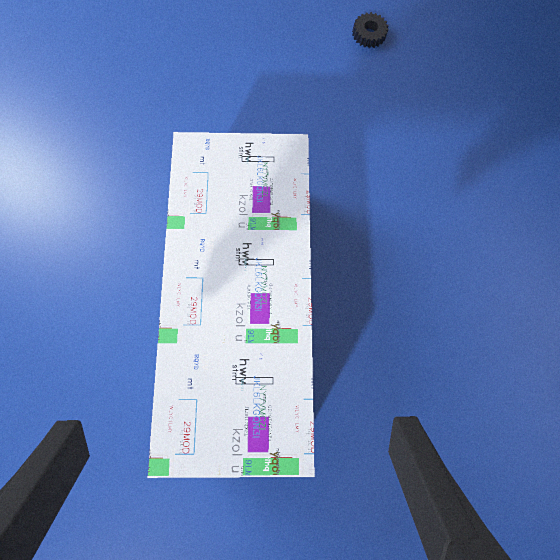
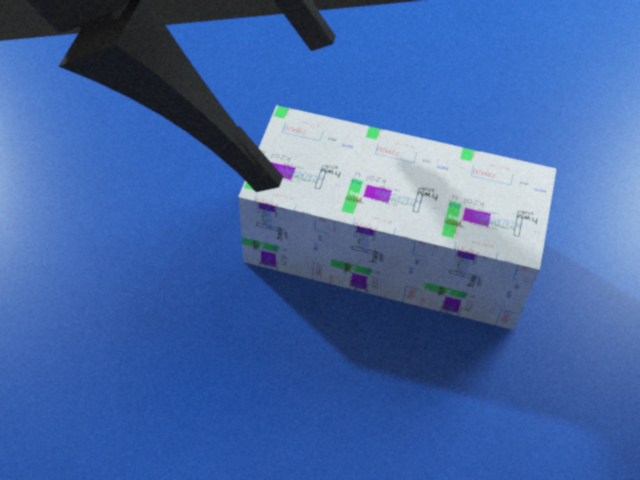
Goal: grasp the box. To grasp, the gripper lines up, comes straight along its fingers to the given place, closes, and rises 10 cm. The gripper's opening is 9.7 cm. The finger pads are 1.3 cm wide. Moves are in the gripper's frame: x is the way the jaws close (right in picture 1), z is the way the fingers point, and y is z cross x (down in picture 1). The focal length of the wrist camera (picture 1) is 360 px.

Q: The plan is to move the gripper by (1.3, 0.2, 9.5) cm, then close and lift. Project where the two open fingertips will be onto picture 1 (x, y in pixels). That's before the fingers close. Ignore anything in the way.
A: (189, 308) and (360, 307)

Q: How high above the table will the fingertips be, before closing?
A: 3.6 cm

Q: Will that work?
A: No.
